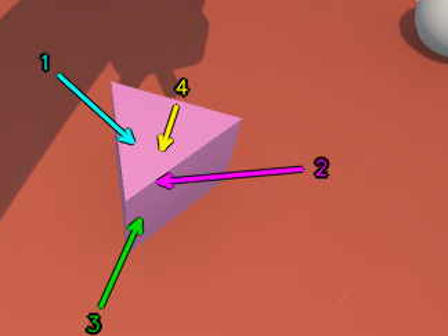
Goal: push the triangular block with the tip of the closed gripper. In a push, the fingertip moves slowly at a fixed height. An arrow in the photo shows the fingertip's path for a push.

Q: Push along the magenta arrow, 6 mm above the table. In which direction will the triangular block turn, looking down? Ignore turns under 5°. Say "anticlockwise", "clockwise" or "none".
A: anticlockwise
